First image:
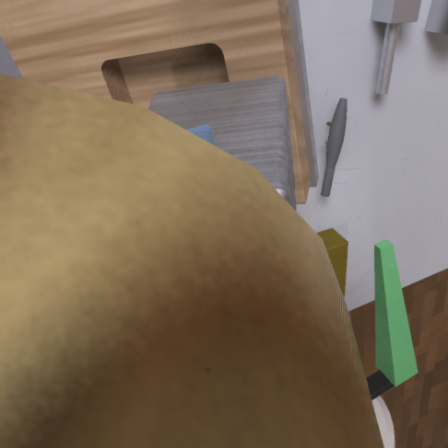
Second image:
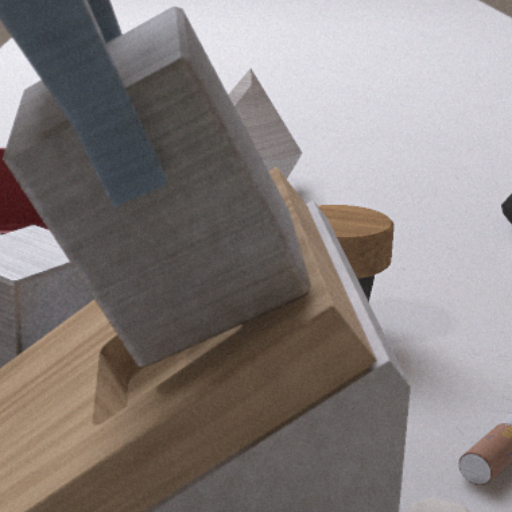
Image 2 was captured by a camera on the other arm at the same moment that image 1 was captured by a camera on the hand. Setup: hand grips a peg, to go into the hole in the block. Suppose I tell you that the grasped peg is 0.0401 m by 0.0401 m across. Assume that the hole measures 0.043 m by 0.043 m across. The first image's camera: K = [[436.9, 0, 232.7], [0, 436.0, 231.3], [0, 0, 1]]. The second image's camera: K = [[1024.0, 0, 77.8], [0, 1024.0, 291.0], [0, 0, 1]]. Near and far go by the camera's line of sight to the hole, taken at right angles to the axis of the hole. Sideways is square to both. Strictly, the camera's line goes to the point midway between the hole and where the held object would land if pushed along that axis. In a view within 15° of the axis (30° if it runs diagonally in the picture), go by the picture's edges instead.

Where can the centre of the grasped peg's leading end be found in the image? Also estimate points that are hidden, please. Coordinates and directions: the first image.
(228, 140)
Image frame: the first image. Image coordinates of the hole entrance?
(175, 116)
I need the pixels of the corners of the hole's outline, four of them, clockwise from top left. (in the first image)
(97, 61), (220, 41), (248, 168), (141, 175)
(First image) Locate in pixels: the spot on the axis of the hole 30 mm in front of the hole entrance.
(139, 159)
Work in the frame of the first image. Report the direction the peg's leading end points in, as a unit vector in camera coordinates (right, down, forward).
[0.07, -0.68, 0.73]
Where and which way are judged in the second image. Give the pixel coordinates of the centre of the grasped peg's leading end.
(218, 287)
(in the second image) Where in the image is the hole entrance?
(166, 336)
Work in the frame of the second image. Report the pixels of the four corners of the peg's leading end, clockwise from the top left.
(143, 282), (286, 214), (309, 294), (144, 368)
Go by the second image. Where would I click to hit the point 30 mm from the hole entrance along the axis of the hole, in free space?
(85, 242)
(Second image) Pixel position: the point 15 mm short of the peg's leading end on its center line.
(187, 234)
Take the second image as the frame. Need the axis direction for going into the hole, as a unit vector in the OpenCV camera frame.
[0.64, 0.73, 0.26]
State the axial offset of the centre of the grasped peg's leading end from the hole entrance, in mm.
5
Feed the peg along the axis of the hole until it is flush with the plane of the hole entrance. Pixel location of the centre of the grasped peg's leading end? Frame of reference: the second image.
(232, 305)
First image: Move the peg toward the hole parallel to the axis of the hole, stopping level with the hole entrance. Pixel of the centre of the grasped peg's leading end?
(232, 133)
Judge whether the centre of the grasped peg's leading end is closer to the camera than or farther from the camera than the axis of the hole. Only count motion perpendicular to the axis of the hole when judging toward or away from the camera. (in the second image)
Closer
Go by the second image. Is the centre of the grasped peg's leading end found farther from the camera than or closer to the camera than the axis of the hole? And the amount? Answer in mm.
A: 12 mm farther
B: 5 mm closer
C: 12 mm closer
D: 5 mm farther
C
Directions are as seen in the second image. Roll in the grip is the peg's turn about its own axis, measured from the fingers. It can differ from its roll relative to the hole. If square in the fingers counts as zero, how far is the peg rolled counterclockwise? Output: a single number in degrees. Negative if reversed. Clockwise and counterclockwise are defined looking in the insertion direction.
-3
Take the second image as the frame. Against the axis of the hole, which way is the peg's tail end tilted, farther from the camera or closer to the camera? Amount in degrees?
8° closer
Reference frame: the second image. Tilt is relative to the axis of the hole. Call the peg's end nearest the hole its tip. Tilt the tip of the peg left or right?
Right
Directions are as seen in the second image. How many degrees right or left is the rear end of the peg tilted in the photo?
8° right.
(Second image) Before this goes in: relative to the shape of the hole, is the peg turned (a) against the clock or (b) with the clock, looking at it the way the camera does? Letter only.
b
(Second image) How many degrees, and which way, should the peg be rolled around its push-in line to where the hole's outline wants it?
3° counterclockwise.
